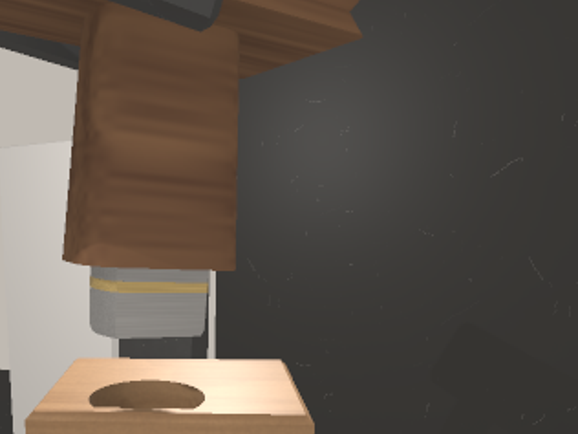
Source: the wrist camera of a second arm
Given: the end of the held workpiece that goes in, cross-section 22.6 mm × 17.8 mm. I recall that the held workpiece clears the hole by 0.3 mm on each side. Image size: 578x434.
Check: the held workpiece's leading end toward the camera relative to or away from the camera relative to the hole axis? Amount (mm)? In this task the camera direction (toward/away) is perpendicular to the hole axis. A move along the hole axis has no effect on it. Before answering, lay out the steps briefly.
Tip at (146, 331), hole at (147, 396)
Gap along the axis ≈ 12.8 mm
Pushed straight in, it lands at (148, 393)
Its miss has a component of 3.8 px away from the camera
Scale that way ≈ 1.54 px/mm
Offset = 3.8 / 1.54 = 2.5 mm
=> 2.5 mm away

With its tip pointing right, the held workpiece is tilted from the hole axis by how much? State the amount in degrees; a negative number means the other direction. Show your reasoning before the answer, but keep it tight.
Tip at (146, 331)
50 mm back along its center line: (161, 47)
If it were straight, that would be at (141, 43)
The difference has a component of 19.7 px right
At about 5.79 px/mm, that's 19.7 / 5.79 = 3.4 mm
Its back end leans asin(3.4 / 50) = 4° that way, so its tip points left
=> -4

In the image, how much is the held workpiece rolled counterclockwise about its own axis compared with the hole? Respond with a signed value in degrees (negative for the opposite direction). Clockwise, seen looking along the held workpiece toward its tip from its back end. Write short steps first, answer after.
Across its tip, its midline runs from (95, 332) to (194, 330)
Matched to the hole, that would run from (93, 327) to (200, 335)
So it's rolled about 30° counterclockwise
=> 30
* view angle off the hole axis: 72°
